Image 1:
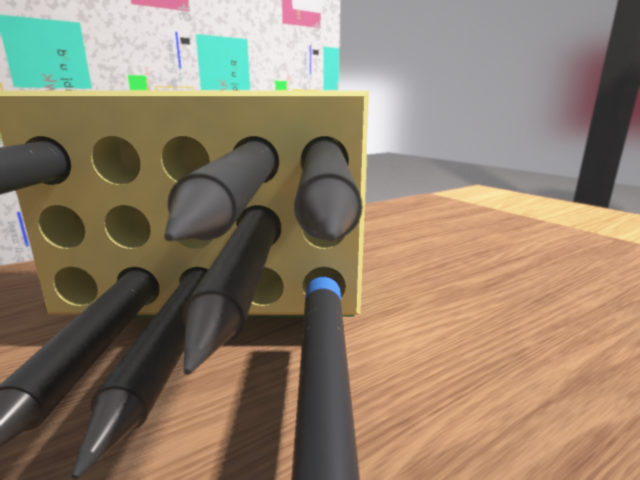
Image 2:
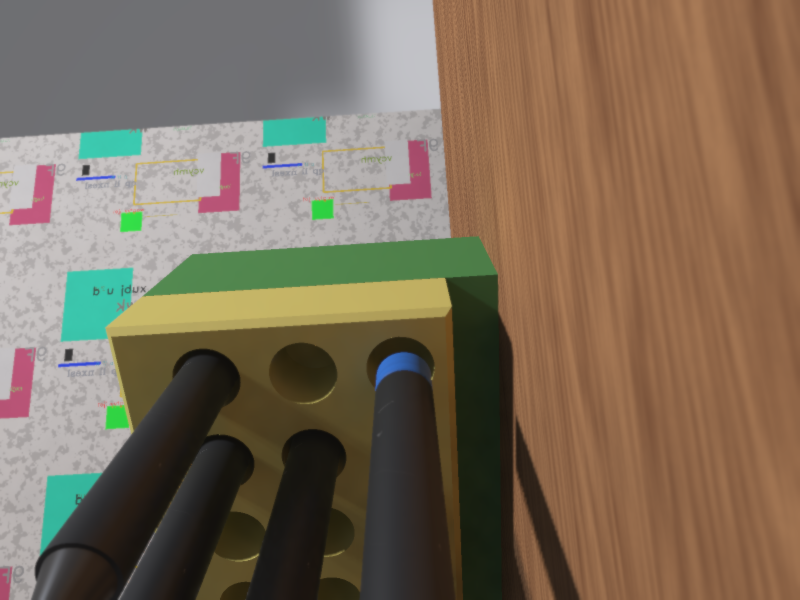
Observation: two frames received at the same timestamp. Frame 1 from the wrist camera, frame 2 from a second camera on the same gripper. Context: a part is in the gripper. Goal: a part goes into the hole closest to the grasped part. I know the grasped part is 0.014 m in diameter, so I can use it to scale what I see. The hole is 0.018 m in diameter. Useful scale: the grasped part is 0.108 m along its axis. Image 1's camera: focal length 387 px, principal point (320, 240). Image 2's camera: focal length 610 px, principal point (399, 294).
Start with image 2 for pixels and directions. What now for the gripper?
It's lined up and straight, so guide it straight in.
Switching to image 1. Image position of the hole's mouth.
(324, 286)
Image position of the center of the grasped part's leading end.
(322, 291)
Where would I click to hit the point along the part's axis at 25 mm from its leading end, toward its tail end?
(323, 325)
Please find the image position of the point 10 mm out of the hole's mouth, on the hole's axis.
(324, 298)
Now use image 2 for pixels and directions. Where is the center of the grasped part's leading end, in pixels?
(403, 375)
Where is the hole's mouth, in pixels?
(400, 368)
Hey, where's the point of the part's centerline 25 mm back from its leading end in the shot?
(404, 427)
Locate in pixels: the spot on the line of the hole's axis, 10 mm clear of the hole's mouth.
(400, 386)
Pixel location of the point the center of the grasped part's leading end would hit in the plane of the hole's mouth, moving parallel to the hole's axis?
(403, 370)
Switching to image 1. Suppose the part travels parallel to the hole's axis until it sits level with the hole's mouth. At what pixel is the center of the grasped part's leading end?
(322, 288)
